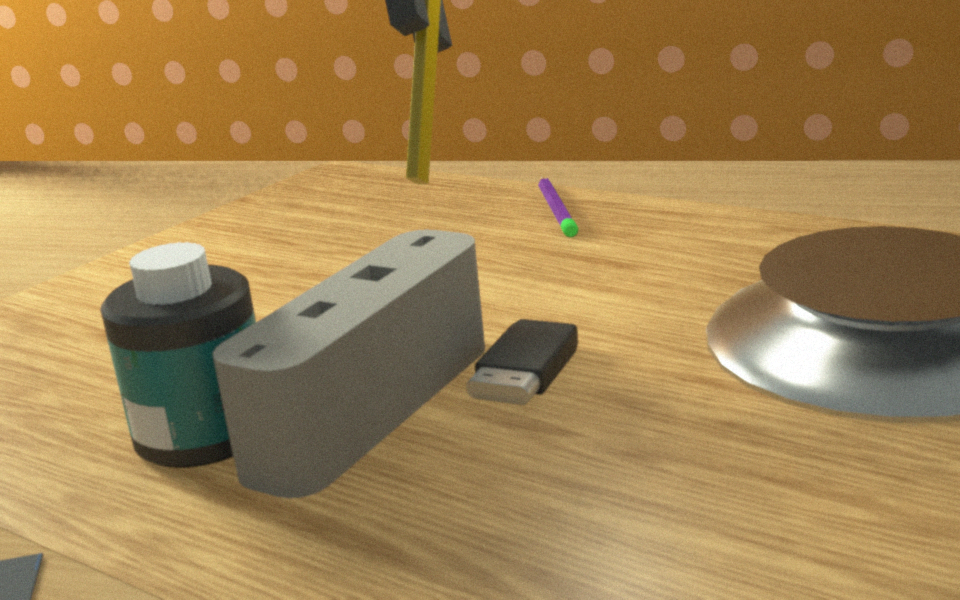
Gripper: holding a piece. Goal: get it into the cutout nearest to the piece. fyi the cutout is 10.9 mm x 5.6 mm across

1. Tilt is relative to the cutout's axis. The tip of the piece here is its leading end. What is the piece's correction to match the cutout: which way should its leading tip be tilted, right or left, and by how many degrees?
Right, 10 degrees

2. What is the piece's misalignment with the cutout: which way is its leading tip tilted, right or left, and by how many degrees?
Left, 10 degrees

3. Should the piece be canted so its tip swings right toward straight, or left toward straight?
Right

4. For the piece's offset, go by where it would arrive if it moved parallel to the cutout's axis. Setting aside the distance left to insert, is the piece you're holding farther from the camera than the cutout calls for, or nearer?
Nearer

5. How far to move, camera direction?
2 mm away from the camera.

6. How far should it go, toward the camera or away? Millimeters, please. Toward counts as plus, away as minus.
-2 mm

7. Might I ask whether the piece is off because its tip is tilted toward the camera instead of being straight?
Yes

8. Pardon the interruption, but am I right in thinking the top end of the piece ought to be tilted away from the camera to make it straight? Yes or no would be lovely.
No

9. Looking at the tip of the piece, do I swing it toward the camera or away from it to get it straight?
Away
